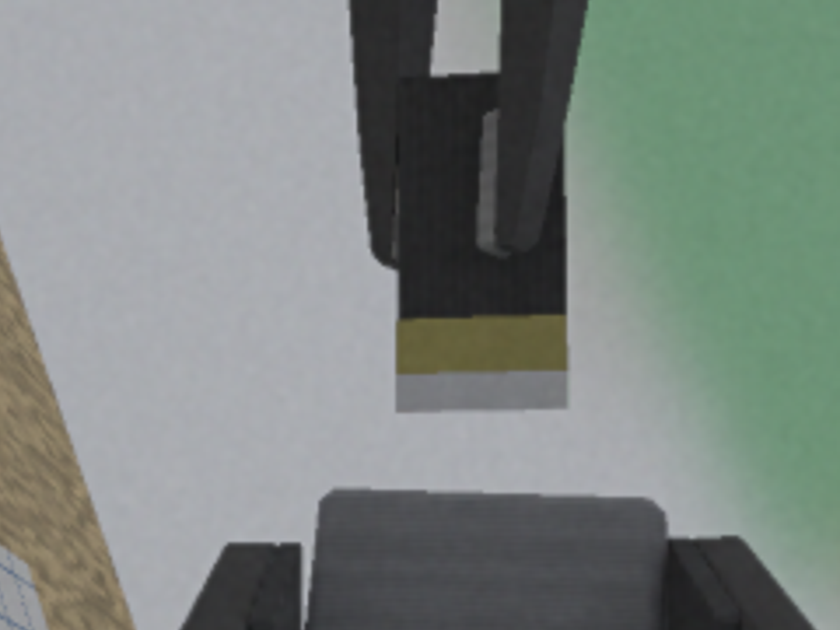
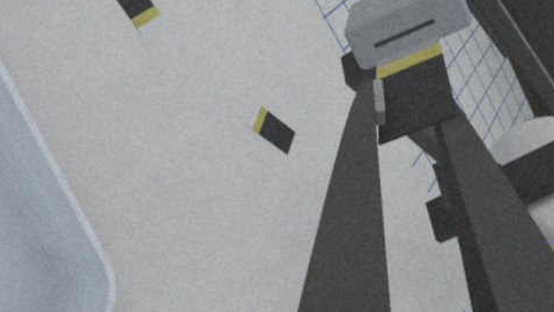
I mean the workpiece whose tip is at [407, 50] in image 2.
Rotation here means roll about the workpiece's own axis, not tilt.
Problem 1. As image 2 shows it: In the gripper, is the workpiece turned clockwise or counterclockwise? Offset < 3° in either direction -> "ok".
counterclockwise
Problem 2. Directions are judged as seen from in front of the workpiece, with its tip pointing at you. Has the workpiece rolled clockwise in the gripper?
yes
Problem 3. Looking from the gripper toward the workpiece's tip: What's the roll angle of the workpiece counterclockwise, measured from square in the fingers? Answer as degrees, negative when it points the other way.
26
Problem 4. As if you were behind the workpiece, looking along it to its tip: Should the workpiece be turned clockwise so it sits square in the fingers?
yes
